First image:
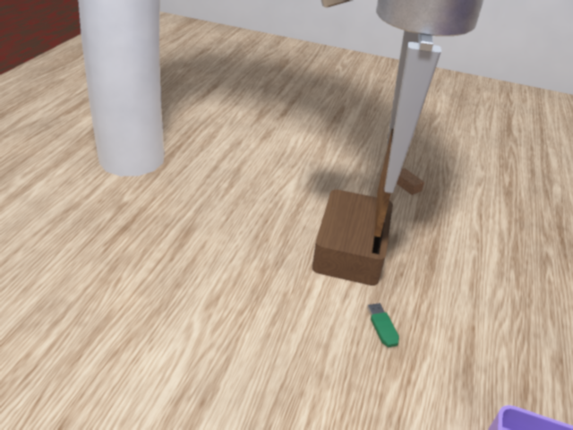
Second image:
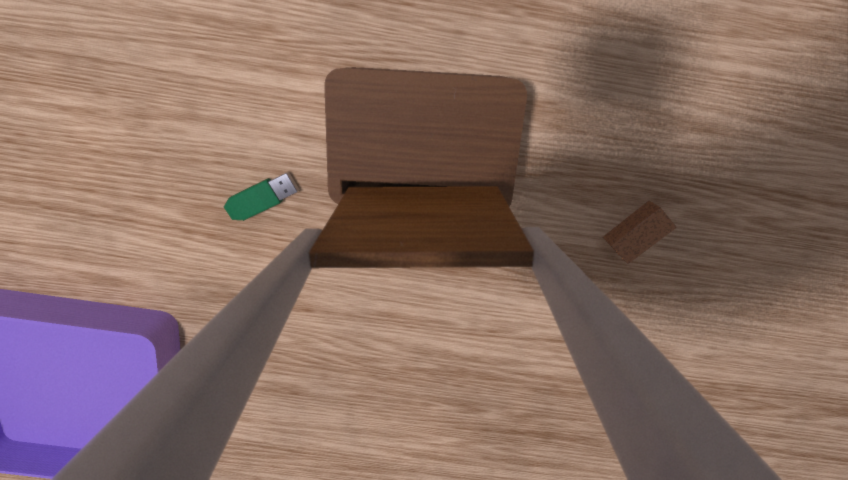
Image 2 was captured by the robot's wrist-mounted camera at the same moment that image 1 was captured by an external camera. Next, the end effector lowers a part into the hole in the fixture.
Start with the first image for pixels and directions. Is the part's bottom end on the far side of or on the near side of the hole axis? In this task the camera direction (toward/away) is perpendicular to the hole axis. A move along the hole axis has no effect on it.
far side

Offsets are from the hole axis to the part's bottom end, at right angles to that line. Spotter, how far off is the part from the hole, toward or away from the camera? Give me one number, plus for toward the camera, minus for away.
-5.2 mm

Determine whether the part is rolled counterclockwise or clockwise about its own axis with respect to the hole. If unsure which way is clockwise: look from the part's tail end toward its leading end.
counterclockwise

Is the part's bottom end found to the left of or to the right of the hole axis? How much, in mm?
left, 4.3 mm

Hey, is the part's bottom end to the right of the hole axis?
no

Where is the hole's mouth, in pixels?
(379, 229)

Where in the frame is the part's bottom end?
(378, 213)

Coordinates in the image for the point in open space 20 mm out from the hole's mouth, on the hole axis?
(383, 212)

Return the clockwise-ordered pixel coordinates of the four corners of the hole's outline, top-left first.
(379, 207), (386, 208), (379, 254), (371, 252)

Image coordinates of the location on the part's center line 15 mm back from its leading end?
(381, 200)

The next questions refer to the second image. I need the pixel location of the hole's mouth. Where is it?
(411, 191)

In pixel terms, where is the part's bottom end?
(422, 192)

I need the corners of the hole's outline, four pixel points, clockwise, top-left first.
(341, 180), (482, 188), (481, 201), (341, 194)

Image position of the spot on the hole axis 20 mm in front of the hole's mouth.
(410, 204)

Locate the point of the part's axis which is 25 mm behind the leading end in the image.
(422, 210)

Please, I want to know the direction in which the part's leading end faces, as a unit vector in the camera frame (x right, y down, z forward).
[0.01, -0.39, 0.92]

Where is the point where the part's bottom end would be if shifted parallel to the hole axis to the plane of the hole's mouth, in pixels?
(423, 183)

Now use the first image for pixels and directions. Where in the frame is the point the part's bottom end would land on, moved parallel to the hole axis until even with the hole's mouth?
(375, 225)
